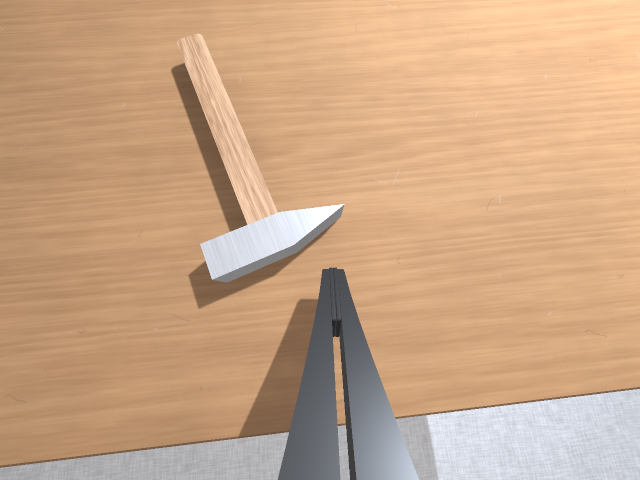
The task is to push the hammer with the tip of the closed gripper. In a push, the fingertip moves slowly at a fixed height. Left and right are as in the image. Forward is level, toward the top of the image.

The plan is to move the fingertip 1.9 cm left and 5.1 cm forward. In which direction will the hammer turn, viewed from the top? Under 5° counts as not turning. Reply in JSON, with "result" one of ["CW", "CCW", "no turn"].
{"result": "CCW"}
